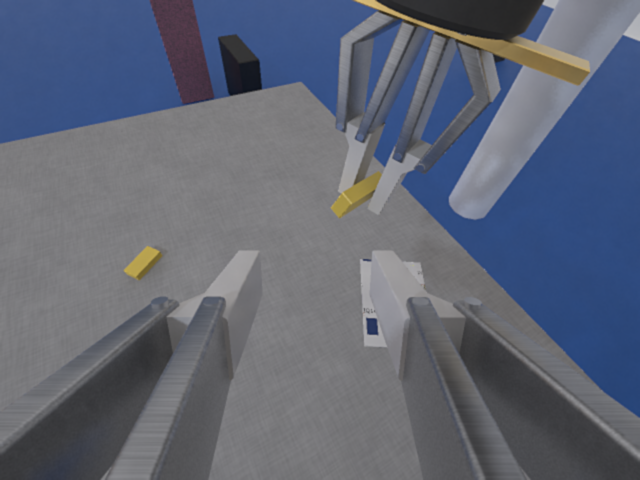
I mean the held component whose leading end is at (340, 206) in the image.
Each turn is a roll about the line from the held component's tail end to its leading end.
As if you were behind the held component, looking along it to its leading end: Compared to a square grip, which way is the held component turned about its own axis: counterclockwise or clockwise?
Counterclockwise

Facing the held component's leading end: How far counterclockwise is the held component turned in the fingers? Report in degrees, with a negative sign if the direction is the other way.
-16

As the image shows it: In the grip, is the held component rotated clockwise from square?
Yes

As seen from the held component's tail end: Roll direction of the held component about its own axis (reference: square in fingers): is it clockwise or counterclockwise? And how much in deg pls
Counterclockwise, 16°

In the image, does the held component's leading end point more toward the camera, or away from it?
Toward
